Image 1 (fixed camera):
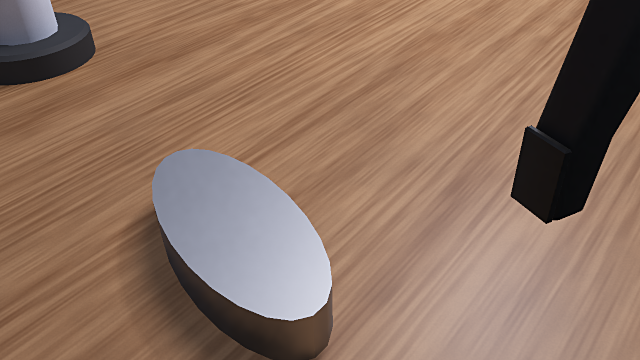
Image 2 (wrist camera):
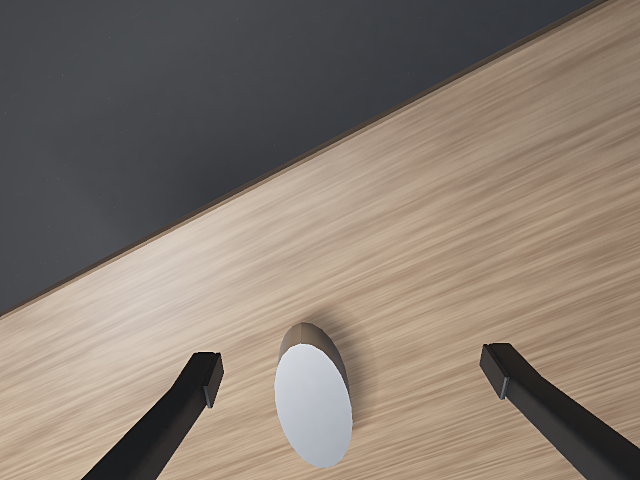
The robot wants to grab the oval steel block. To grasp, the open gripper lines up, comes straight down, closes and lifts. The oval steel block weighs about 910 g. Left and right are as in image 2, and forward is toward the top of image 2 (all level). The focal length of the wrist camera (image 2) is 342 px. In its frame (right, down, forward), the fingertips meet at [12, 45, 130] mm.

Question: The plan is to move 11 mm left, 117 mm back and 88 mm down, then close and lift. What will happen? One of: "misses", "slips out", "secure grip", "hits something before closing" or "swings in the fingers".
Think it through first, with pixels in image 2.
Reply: Open fingertips: [254, 400] and [385, 396]
Their height above the table: 12 mm
Way in: clear.
The fingers overlap it by 11 mm from their tips.
Width at the pads: 53 mm
Once gripped, the pads press on it head-on.
Weight: about 910 g
Center of mass: [314, 398], 1 mm horizontally from the middle of where it's gripped
The pads can hold that.
Answer: secure grip
